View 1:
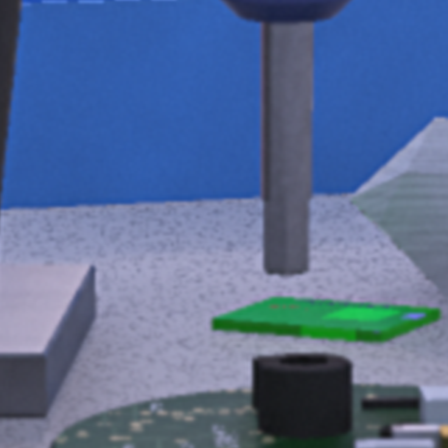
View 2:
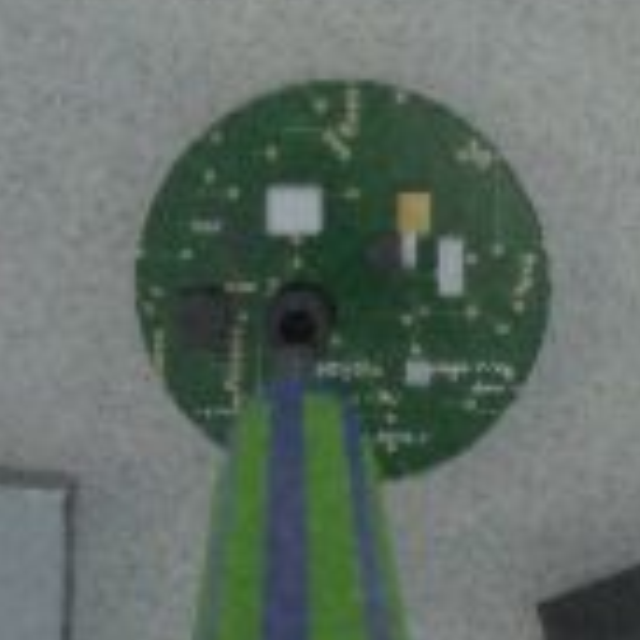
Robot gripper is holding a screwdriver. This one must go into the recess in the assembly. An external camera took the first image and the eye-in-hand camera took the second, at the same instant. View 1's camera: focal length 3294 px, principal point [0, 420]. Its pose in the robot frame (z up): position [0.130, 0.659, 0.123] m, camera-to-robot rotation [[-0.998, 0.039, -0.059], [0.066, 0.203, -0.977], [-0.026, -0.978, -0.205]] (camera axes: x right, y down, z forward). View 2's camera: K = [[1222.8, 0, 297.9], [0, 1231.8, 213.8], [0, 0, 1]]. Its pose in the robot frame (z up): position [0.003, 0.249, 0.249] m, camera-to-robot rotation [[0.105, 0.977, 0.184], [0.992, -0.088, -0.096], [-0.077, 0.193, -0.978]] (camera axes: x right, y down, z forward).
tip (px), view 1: [285, 270]
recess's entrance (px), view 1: [304, 360]
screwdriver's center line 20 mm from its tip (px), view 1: [286, 123]
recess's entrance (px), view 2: [297, 327]
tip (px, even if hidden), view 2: [295, 362]
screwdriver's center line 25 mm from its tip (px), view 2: [295, 413]
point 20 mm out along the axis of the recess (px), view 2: [288, 362]
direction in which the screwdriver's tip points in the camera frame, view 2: [-0.01, -0.19, 0.98]
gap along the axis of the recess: 12 mm
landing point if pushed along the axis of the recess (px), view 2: [300, 340]
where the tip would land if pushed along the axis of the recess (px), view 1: [286, 362]
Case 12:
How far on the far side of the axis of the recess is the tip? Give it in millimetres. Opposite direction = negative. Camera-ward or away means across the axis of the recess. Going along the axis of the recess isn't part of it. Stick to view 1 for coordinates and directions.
-1
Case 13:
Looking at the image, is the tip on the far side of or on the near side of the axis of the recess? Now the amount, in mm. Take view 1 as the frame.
near side, 1 mm
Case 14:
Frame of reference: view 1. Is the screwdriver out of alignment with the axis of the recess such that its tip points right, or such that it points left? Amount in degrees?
left, 0.6°
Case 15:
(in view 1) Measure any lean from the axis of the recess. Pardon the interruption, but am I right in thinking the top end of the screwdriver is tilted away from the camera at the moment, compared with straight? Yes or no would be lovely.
No
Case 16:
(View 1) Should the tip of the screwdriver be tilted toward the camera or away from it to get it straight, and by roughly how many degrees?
Toward the camera, 4.8°
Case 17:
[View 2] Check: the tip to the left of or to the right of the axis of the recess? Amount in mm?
right, 1 mm
